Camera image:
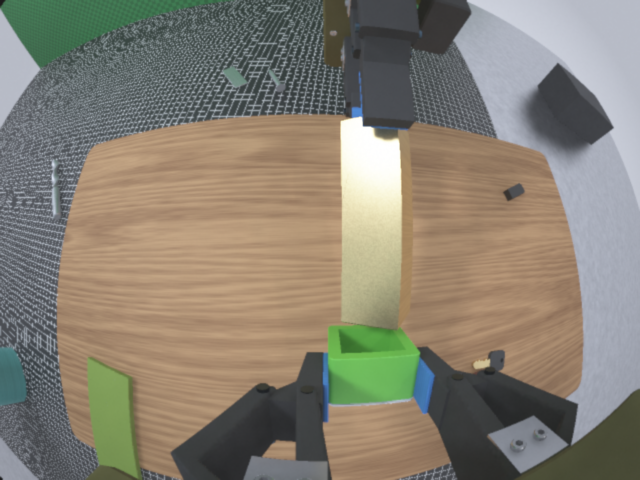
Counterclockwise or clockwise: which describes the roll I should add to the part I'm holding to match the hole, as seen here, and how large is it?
Counterclockwise, 29°.

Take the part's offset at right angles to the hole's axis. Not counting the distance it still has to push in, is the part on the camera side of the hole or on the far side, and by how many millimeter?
On the far side, 4.9 mm.

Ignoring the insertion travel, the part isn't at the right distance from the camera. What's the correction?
Bring it closer to the camera.

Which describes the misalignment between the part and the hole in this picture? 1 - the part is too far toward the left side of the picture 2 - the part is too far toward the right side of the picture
2

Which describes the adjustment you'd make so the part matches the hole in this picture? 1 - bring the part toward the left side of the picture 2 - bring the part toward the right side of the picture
1

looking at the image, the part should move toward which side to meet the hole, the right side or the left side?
the left side

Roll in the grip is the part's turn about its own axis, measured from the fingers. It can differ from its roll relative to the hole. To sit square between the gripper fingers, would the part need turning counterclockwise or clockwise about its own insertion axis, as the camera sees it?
Counterclockwise
